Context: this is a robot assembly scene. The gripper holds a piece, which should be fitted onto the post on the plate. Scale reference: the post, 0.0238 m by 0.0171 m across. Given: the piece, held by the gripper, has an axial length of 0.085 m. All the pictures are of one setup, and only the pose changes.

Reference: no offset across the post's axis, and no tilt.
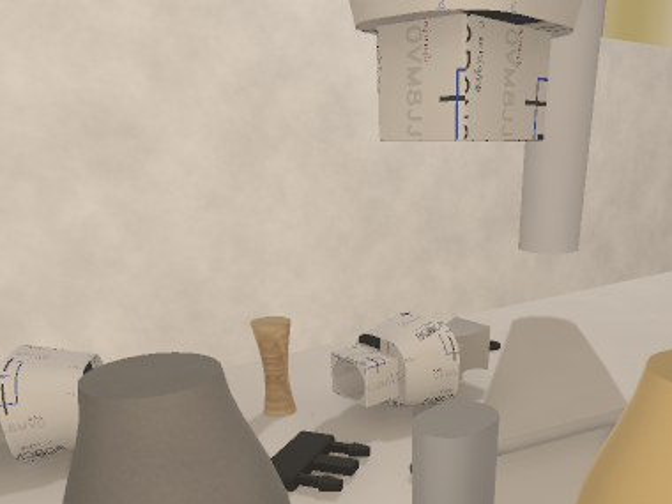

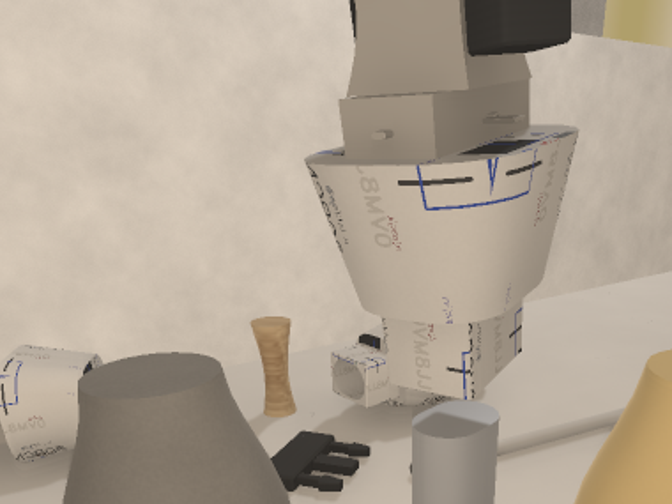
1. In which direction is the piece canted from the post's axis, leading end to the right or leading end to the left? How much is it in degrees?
4° right
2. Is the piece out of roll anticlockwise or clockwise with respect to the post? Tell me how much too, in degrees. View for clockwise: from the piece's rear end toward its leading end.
10° anticlockwise
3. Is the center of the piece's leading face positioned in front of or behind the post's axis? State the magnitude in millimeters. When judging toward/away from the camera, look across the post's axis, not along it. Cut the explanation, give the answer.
0.0 mm
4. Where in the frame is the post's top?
(456, 418)
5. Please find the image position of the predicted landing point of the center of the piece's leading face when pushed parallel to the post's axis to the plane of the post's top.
(456, 418)

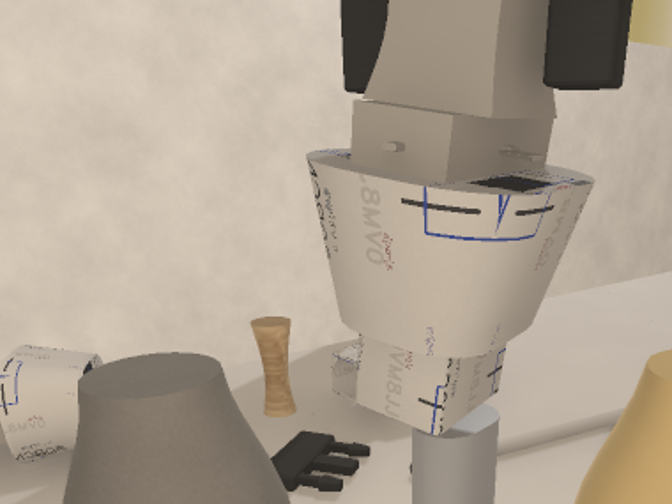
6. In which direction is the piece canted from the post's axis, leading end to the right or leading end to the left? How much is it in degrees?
6° left
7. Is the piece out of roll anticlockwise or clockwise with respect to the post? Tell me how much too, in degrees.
9° anticlockwise
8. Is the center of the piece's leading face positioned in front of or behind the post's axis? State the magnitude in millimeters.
9.2 mm in front
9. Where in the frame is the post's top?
(456, 418)
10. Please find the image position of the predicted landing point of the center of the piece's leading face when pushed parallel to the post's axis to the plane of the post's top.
(429, 434)

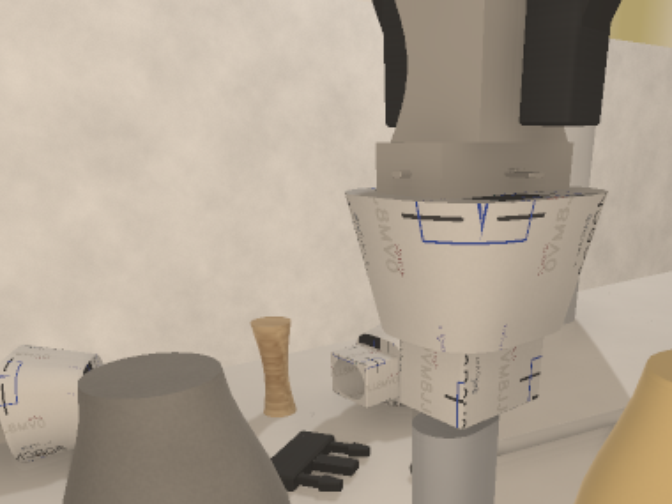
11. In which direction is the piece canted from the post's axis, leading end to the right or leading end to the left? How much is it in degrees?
0°
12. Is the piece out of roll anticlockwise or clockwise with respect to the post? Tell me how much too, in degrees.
6° clockwise
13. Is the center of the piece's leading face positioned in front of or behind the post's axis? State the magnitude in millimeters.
3.1 mm behind
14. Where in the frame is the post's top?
(456, 418)
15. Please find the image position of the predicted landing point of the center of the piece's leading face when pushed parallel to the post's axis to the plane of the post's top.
(469, 413)

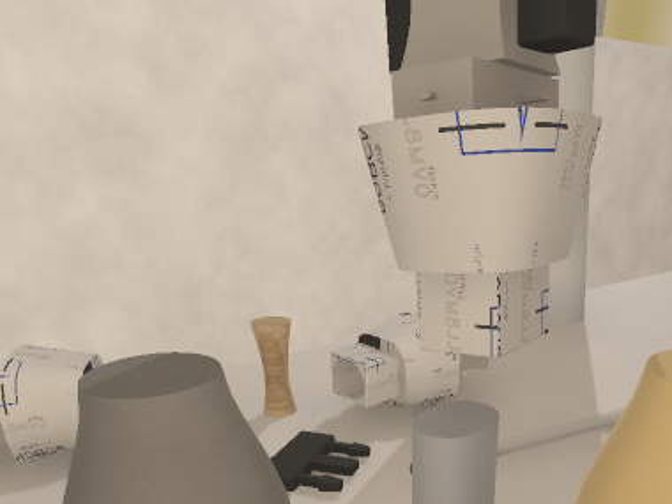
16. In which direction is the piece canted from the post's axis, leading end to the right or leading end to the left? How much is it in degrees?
3° right
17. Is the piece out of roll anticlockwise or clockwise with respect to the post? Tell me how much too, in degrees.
7° anticlockwise
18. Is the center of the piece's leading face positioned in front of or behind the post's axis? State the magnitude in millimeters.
10.4 mm behind
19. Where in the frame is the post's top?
(456, 418)
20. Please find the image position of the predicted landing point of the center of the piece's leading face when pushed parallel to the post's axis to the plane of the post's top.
(483, 402)

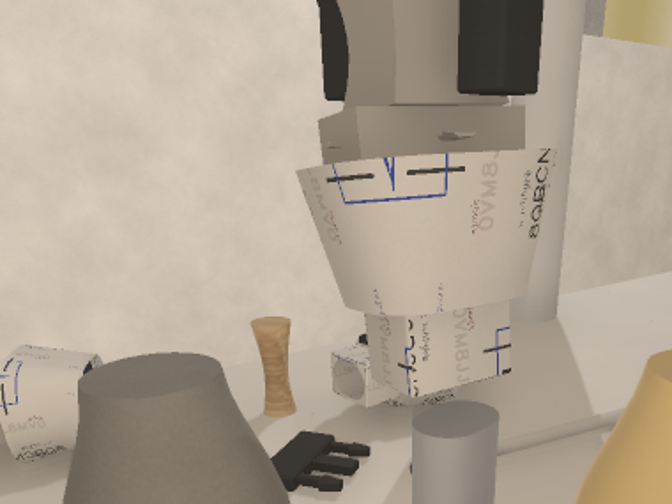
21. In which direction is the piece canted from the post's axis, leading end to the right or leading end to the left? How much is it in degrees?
5° right
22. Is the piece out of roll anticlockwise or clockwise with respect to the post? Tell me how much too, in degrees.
18° clockwise
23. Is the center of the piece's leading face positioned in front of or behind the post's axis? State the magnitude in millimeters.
4.2 mm behind
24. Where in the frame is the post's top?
(456, 418)
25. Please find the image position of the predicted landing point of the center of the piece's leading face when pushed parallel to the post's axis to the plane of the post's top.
(440, 410)

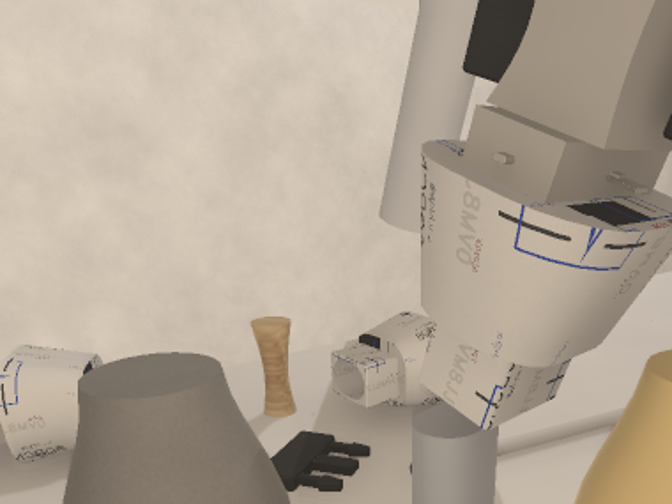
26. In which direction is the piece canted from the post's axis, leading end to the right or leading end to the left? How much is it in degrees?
14° left
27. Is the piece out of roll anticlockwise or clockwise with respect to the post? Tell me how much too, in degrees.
2° clockwise
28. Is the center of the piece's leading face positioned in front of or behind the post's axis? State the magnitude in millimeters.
2.0 mm in front
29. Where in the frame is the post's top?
(456, 418)
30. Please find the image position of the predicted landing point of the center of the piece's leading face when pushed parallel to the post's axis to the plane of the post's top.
(486, 422)

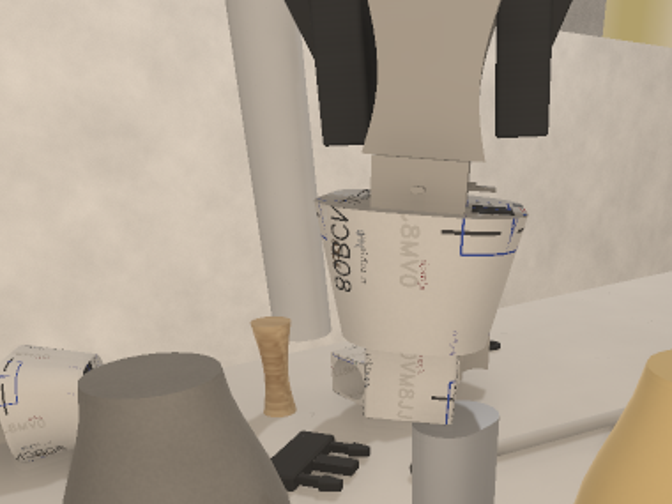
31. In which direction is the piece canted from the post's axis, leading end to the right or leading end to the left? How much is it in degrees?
4° left
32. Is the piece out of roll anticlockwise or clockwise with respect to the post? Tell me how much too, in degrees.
36° anticlockwise
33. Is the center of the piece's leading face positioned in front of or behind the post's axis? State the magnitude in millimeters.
9.7 mm behind
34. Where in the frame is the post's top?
(456, 418)
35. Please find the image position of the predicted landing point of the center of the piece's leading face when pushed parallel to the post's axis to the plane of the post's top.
(413, 402)
